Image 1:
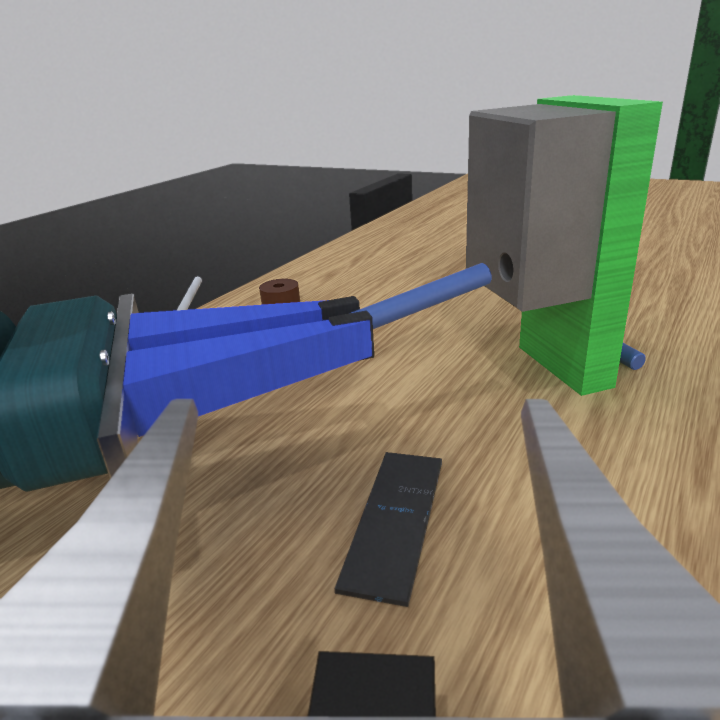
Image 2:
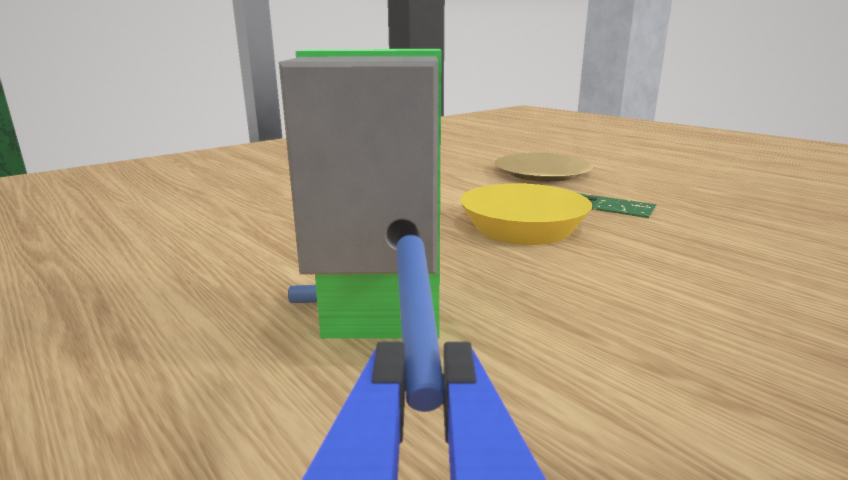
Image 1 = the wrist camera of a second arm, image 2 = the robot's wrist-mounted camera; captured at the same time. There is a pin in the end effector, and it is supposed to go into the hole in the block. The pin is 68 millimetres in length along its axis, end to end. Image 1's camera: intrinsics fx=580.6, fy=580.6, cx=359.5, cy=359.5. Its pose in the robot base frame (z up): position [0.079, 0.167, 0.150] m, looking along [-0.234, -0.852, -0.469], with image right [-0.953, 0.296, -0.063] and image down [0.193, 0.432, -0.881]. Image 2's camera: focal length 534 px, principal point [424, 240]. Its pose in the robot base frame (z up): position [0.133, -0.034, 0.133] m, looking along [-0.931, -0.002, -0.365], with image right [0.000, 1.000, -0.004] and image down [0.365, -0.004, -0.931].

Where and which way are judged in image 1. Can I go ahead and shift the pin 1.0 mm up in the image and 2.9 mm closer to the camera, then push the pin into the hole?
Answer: Not yet. That move goes the wrong way. Swing the pin's rear end 10° up in the image, pivoting on its leading end. Move the pin 1.0 mm up in the image and 2.9 mm farther from the camera. Then push it straight in.
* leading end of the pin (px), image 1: [486, 273]
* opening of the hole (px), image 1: [505, 267]
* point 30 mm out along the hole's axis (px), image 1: [440, 278]
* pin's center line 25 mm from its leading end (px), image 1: [433, 293]
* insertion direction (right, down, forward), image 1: [0.95, -0.19, 0.23]
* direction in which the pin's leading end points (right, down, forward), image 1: [0.91, -0.36, 0.22]
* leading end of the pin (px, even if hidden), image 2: [410, 246]
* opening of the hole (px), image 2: [402, 235]
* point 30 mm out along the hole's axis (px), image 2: [398, 270]
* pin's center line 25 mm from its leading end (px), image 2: [414, 289]
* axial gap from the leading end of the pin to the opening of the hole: 10.8 mm
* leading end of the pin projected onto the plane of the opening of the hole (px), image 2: [410, 234]
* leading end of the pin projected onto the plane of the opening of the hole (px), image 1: [509, 269]
